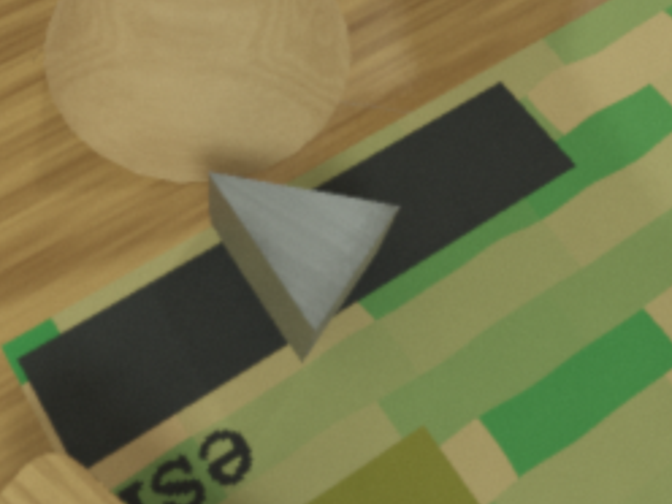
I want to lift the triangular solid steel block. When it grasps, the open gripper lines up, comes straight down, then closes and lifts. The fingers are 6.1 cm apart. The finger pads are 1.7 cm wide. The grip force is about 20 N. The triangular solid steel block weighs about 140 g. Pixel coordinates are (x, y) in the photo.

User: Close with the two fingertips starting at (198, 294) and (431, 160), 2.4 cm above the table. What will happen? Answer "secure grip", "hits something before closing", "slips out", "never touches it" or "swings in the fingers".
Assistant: secure grip
